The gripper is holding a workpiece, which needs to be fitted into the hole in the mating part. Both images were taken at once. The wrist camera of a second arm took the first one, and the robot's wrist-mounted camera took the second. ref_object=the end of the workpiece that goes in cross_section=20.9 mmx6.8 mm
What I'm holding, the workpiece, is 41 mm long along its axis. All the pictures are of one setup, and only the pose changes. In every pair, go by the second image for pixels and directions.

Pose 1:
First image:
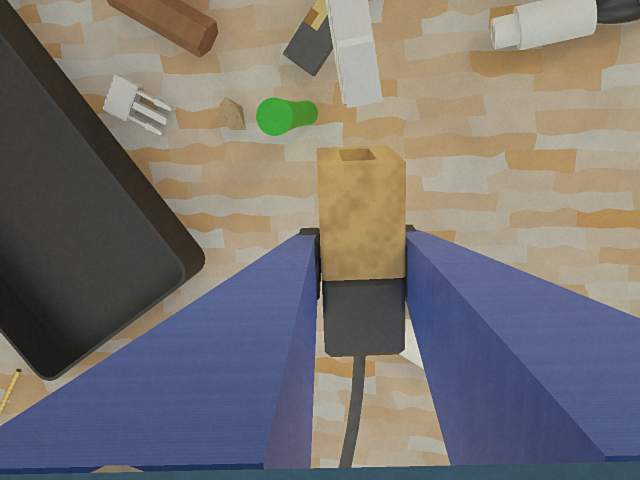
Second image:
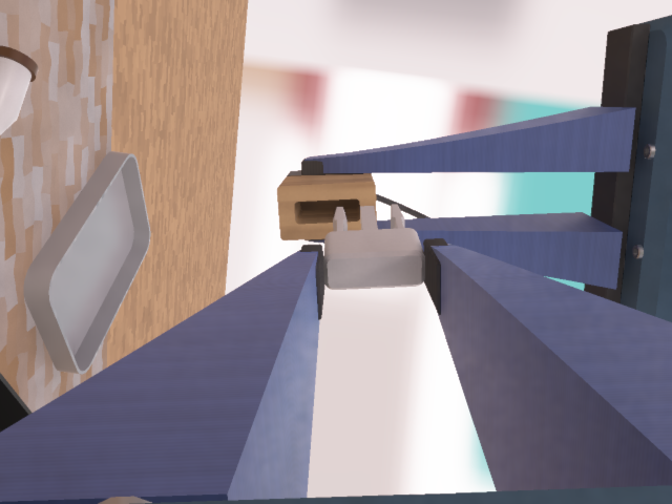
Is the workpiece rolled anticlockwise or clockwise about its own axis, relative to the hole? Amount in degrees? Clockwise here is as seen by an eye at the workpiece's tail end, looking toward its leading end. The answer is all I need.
0.0°

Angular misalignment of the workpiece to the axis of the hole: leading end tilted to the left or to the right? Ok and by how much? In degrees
0.4° left

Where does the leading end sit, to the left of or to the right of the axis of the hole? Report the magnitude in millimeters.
12.8 mm right
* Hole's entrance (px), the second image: (327, 211)
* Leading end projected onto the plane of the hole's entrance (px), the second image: (365, 208)

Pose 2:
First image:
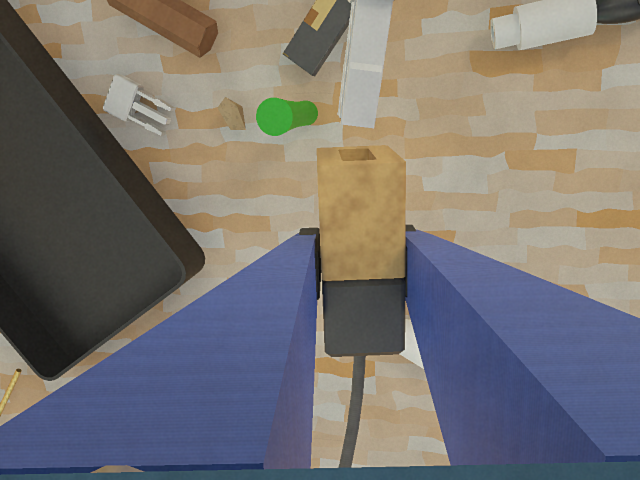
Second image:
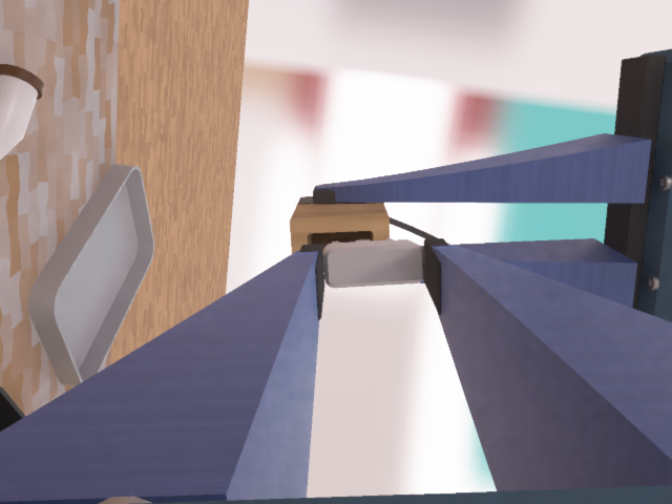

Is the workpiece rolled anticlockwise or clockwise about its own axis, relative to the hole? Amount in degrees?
0.0°

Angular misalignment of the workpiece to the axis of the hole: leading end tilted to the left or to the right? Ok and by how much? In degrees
2.5° left

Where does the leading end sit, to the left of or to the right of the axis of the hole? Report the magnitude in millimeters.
7.0 mm right
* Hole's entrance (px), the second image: (340, 243)
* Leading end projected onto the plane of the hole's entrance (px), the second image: (361, 244)

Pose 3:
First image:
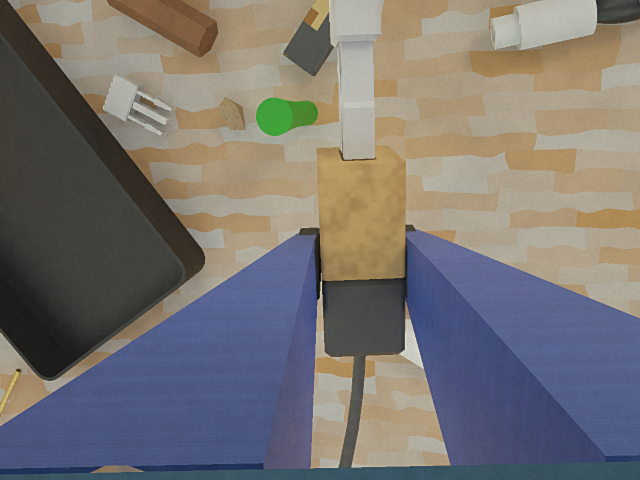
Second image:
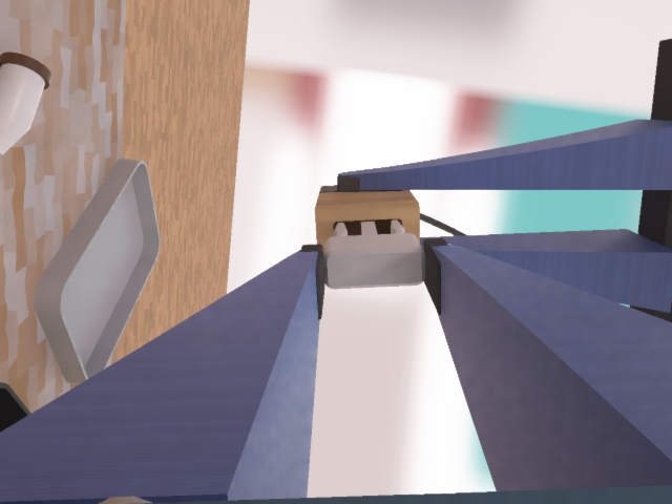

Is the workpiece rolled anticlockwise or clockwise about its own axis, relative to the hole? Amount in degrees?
0.0°

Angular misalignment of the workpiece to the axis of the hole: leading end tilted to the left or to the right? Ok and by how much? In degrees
0.0°

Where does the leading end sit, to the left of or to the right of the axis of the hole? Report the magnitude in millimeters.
0.0 mm
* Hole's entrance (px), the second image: (367, 231)
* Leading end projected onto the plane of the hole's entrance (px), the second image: (367, 231)

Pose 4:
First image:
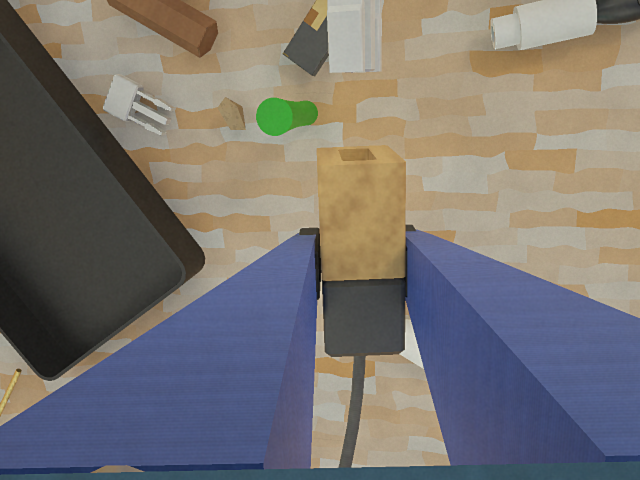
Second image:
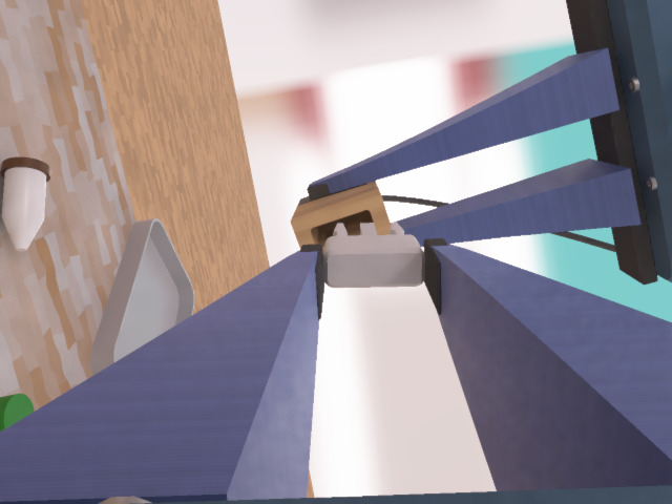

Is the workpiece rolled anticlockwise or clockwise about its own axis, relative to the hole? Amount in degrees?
17.7° clockwise

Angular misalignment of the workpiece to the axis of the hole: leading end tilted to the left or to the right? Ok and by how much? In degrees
0.2° left

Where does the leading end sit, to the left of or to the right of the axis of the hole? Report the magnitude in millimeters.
7.6 mm right
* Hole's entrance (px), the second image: (342, 229)
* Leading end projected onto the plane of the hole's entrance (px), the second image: (364, 221)

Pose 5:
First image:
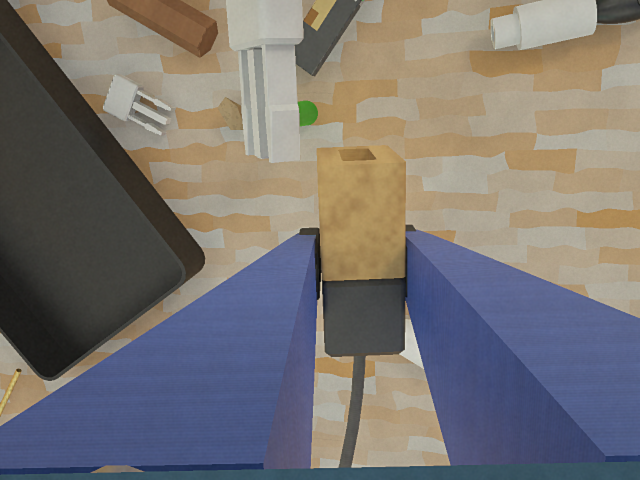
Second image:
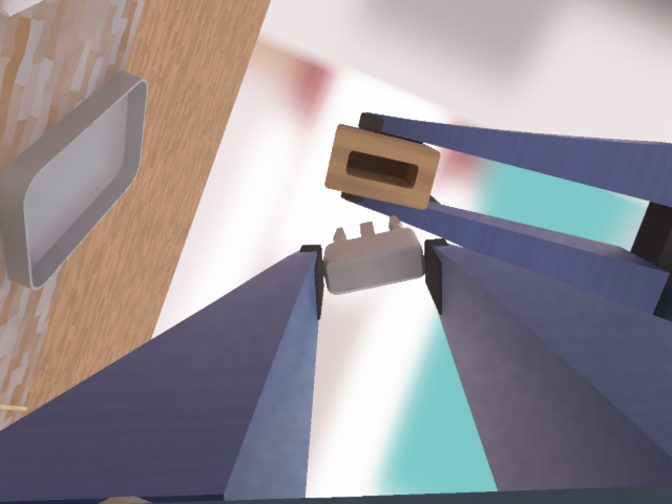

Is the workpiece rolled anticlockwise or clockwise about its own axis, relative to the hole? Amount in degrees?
24.8° anticlockwise

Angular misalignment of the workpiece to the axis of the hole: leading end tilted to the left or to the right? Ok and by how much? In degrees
0.0°

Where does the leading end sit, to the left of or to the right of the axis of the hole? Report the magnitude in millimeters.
4.0 mm left
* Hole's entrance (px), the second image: (381, 169)
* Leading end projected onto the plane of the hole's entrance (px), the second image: (367, 231)

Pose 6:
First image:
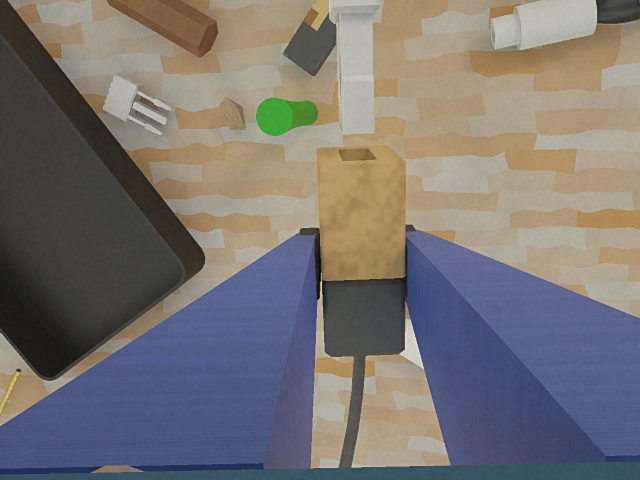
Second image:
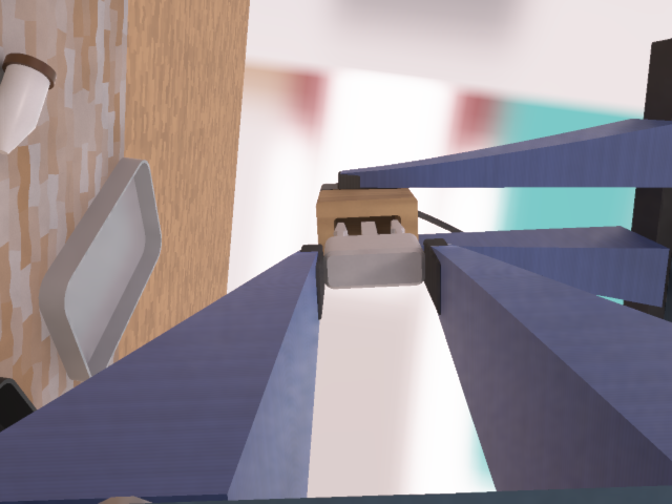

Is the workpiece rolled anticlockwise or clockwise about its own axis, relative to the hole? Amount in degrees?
0.0°

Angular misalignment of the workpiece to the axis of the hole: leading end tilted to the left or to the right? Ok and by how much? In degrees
0.0°

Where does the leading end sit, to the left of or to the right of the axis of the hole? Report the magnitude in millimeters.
0.1 mm left
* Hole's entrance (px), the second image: (367, 228)
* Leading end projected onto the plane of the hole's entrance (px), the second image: (367, 228)
